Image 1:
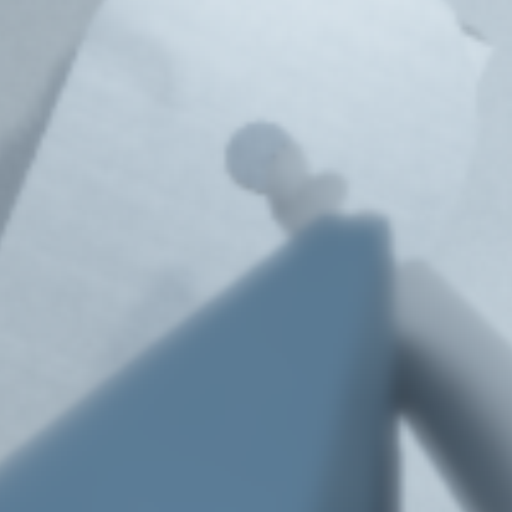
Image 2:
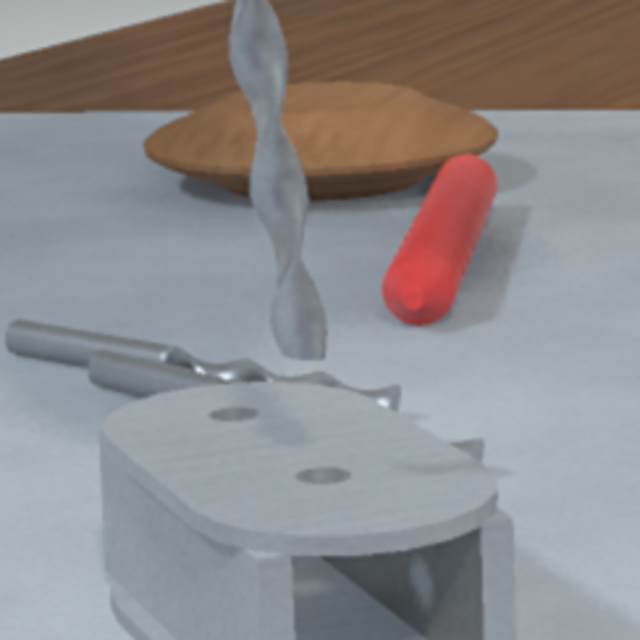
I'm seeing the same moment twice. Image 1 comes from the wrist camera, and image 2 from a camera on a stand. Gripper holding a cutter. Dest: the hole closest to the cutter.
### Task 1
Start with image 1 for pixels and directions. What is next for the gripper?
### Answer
Swing the cutter's rear end 9° to the left, pivoting on its leading end. Shift the cutter 2.4 mm to the left. Then guide it straight in.
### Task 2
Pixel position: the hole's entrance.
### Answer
(262, 157)
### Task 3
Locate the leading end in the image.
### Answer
(293, 179)
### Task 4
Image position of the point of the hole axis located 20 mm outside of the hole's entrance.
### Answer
(248, 213)
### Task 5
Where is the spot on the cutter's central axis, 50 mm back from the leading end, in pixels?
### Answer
(484, 416)
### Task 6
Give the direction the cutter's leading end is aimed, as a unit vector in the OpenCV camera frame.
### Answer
[-0.25, -0.26, 0.93]
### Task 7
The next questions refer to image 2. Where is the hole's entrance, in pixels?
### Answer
(323, 475)
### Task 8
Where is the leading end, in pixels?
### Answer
(303, 355)
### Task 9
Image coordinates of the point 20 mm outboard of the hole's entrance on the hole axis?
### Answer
(315, 250)
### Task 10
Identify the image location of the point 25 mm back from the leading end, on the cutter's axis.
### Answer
(261, 75)
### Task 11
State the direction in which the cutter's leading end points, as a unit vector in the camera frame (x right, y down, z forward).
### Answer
[0.14, 0.95, 0.26]
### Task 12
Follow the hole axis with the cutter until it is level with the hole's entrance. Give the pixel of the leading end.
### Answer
(308, 483)
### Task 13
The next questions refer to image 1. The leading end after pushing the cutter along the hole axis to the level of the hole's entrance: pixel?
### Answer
(297, 151)
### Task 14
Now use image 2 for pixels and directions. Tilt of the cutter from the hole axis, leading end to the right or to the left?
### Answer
Right
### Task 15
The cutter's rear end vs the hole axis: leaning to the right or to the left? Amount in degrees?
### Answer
Left, 6°
